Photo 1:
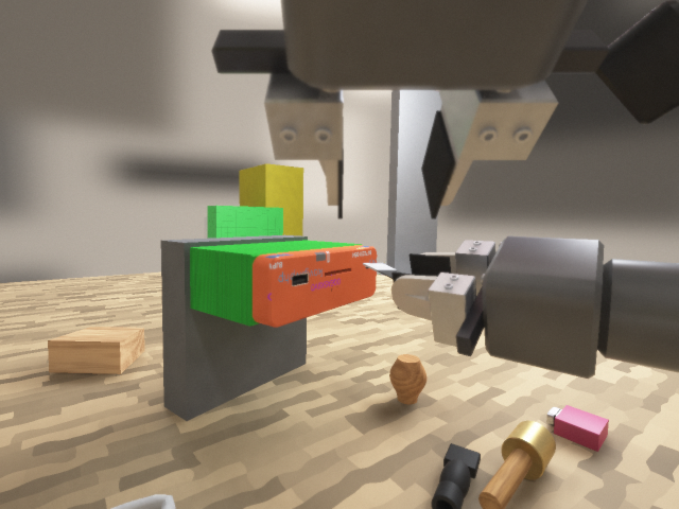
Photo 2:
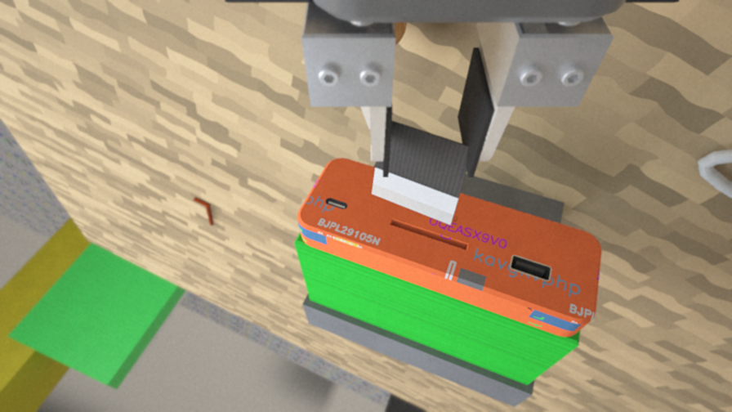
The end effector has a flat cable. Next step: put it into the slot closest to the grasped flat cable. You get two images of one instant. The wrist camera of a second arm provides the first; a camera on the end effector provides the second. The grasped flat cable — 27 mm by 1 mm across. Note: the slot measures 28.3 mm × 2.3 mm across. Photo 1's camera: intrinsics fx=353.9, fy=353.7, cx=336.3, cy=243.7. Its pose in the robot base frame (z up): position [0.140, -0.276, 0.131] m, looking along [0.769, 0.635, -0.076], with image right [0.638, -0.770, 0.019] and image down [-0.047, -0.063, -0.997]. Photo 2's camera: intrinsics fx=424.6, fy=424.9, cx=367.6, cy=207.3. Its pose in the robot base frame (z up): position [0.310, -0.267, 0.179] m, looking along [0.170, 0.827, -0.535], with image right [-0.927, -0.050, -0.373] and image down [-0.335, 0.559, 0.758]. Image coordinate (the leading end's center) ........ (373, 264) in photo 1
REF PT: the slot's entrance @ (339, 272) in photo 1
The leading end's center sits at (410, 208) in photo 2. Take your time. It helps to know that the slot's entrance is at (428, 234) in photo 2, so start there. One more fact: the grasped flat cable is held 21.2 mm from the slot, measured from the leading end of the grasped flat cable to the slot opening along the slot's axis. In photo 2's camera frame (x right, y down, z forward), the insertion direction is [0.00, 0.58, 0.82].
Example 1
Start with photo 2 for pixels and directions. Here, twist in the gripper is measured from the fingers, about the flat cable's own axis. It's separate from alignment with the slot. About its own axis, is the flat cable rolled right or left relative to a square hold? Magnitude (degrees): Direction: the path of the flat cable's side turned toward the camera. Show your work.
Across its leading end, its midline runs from (372, 193) to (450, 223)
Square in the fingers, that would run from (368, 204) to (452, 211)
So it's rolled about 28° left
Final answer: Left, 28 deg
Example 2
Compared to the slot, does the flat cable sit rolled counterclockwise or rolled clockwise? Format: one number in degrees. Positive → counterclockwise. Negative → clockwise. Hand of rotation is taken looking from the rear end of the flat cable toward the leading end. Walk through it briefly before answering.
Across its leading end, its midline runs from (372, 193) to (450, 223)
Matched to the slot, that would run from (370, 195) to (451, 221)
So it's rolled about 7° clockwise
Final answer: -7
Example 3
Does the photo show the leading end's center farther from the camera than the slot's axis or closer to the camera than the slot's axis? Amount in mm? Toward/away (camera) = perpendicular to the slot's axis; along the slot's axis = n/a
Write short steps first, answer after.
Photo 2: leading end at (410, 208), slot at (428, 234)
Photo 1: leading end at (373, 264), slot at (339, 272)
Let g be the gap along the axis, d the offset away from photo 2's camera, and s the offset to the right in photo 2
s ≈ -7.5 mm
In photo 2 it looks 6.7 mm out along the axis: 0.54 g + 0.84 d + 0.04 s = 6.7
In photo 1 it looks 20.3 mm out along the axis: 0.81 g + 0.2 d - 0.54 s = 20.3
Solving: g = 21.4 mm, d = -5.4 mm
Final answer: Closer, 5.4 mm
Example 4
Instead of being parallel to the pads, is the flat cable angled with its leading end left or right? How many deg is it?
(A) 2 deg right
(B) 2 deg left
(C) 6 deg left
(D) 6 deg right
C
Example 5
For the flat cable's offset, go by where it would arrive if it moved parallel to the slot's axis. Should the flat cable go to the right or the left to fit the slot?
It should go to the right.
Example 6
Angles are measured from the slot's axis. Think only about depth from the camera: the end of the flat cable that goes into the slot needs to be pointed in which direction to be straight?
Away from the camera
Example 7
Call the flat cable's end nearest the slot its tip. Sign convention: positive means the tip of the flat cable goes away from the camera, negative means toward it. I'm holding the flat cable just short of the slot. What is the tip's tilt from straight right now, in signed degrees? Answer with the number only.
-18
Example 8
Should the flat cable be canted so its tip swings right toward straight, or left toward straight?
Right
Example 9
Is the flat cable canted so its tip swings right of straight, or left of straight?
Left
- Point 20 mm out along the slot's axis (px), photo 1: (365, 275)
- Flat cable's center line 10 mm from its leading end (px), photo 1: (387, 270)
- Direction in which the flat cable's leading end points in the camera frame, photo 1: [-0.76, -0.37, 0.53]
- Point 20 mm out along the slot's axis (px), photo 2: (435, 201)
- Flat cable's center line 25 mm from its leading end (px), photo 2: (425, 137)
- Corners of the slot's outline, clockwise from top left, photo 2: (392, 219), (468, 244), (466, 249), (390, 224)
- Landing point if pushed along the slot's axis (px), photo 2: (405, 242)
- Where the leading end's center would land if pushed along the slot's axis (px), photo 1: (345, 261)
